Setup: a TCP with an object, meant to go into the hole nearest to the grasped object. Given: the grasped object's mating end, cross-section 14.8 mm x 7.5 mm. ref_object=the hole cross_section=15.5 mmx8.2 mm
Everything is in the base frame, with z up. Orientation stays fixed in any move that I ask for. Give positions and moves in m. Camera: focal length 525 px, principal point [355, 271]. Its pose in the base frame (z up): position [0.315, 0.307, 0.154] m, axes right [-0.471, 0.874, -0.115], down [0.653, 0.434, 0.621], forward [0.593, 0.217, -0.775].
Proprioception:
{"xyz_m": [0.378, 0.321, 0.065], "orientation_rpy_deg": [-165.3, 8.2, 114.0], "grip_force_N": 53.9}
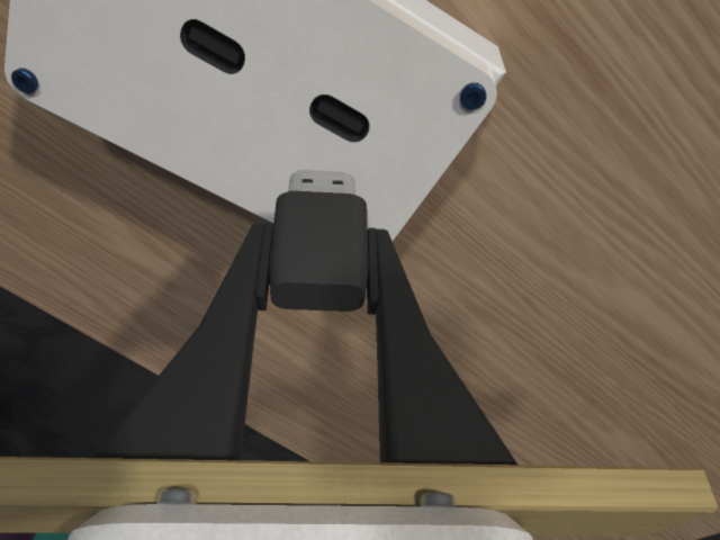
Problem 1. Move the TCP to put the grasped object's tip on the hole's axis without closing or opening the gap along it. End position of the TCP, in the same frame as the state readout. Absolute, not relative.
[0.371, 0.319, 0.065]
